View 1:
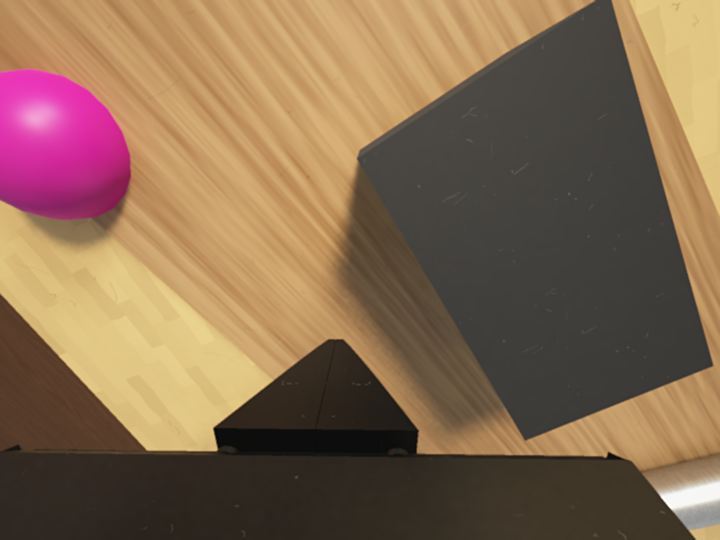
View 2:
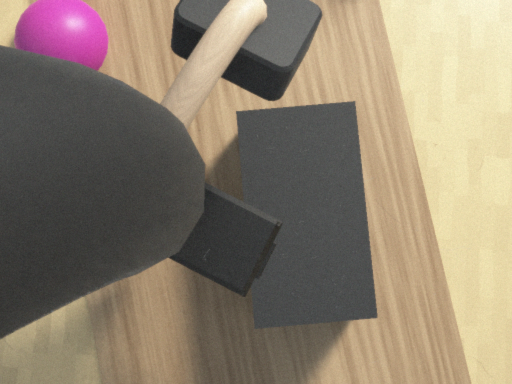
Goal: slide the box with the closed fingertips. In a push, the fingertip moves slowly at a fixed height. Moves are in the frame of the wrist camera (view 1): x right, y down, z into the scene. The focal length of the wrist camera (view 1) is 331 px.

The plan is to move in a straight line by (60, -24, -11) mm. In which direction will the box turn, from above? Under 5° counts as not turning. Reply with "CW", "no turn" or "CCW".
no turn

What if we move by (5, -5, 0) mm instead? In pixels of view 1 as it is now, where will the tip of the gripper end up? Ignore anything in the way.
(349, 336)

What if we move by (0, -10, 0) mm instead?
(336, 323)

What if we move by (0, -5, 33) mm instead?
(341, 321)
